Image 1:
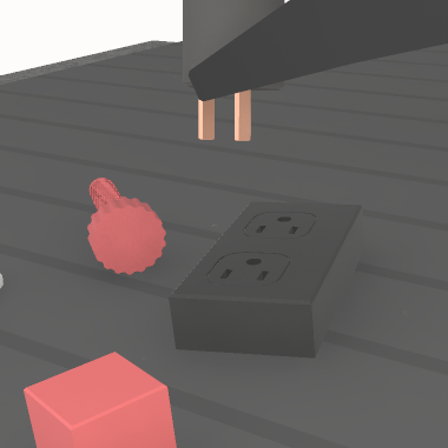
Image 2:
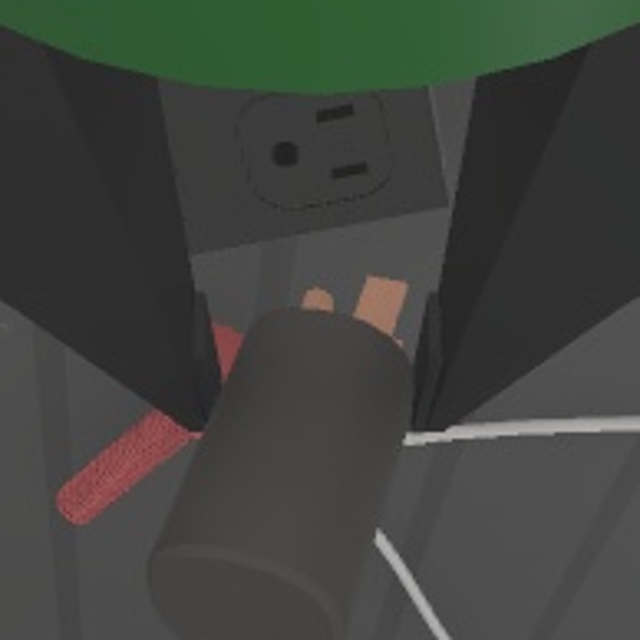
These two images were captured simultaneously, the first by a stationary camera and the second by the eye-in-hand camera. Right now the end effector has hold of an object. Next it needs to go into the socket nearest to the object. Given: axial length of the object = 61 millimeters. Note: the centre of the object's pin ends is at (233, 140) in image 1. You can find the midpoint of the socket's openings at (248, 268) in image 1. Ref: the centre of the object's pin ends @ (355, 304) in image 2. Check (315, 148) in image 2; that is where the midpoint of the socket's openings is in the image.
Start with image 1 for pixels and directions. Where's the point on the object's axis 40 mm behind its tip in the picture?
(234, 6)
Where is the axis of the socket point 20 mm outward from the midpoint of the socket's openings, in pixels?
(243, 213)
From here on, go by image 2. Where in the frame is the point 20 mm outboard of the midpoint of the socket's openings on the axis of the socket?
(314, 215)
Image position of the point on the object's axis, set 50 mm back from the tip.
(265, 554)
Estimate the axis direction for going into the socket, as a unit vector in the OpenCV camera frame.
[0.01, -0.80, 0.61]
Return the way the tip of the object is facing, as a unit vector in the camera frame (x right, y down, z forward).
[0.27, -0.79, 0.55]
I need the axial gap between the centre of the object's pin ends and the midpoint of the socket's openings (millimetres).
47.0 mm
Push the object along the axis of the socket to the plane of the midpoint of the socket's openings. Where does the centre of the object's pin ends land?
(351, 133)
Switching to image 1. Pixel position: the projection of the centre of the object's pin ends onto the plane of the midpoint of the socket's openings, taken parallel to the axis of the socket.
(246, 277)
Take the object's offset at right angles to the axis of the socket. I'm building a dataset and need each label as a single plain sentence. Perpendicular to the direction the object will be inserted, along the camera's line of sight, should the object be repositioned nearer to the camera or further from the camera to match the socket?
It should be repositioned further from the camera.
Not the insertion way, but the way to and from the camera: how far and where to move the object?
7.4 mm farther from the camera
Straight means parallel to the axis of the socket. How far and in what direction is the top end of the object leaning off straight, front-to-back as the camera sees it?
14.1° away from the camera
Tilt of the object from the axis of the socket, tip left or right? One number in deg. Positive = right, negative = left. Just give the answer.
-6.0
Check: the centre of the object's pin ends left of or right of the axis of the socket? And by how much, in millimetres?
Left, 1.0 mm
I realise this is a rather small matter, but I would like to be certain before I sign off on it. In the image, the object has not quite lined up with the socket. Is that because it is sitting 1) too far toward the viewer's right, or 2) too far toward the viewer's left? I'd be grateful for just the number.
2
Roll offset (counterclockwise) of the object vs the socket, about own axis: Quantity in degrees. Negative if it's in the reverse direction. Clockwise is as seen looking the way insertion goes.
-13.4
